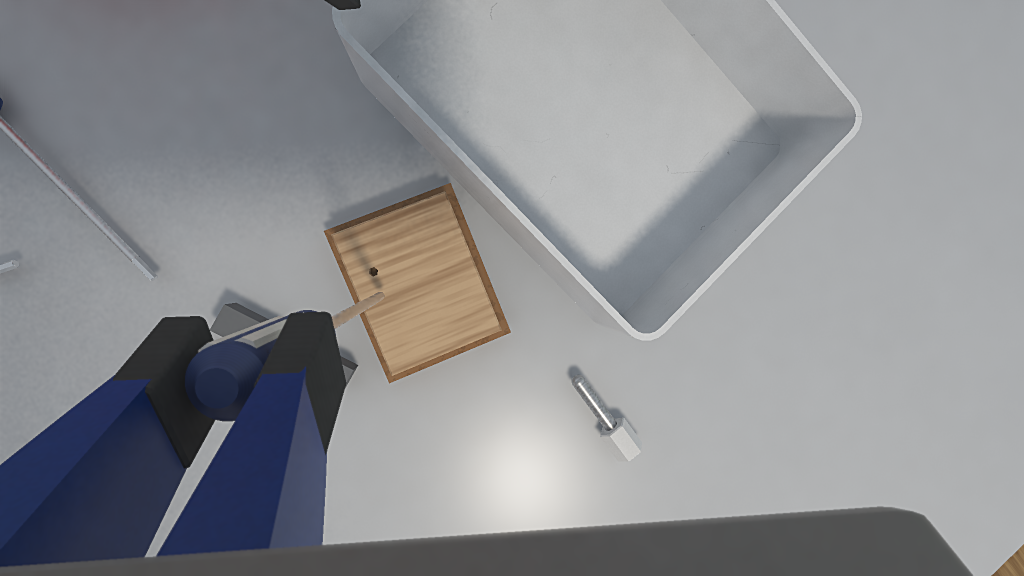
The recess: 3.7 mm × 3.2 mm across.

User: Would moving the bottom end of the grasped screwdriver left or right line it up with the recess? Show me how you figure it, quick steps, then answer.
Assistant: Leading end at (380, 295), recess at (373, 271)
Gap along the axis ≈ 6.5 mm
Pushed straight in, it lands at (383, 295)
Its miss has a component of 9.3 px right
Scale that way ≈ 2.64 px/mm
Offset = 9.3 / 2.64 = 3.5 mm
So: left

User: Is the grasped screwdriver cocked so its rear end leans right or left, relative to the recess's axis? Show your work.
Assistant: Leading end at (380, 295)
50 mm back along its center line: (347, 314)
If it were straight, that would be at (357, 303)
The difference has a component of 9.4 px left
At about 3.64 px/mm, that's 9.4 / 3.64 = 2.6 mm
Its rear end leans asin(2.6 / 50) = 3° that way, so its leading end points right
So: left

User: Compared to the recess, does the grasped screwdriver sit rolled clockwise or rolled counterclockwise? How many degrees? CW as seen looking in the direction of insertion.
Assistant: Hard to tell from this view: probably between 43 degrees clockwise and 15 degrees clockwise. I'd look again from closer, or from another side.

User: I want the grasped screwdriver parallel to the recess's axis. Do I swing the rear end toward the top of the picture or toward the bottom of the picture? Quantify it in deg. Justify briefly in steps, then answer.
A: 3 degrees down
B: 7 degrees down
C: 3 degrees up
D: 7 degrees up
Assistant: Leading end at (380, 295)
50 mm back along its center line: (347, 314)
If it were straight, that would be at (357, 303)
The difference has a component of 10.6 px toward the bottom of the picture
At about 3.51 px/mm, that's 10.6 / 3.51 = 3.0 mm
Its rear end leans asin(3.0 / 50) = 3° that way, so its leading end points toward the top of the picture
So: C

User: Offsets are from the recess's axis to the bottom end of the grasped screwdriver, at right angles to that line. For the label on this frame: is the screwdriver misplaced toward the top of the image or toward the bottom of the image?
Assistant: Bottom

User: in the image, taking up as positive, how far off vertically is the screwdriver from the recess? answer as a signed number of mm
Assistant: -9.0 mm
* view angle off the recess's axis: 8 degrees
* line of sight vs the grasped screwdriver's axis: 12 degrees
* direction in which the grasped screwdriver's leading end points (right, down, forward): [-0.08, -0.10, 0.99]
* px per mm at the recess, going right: 2.6
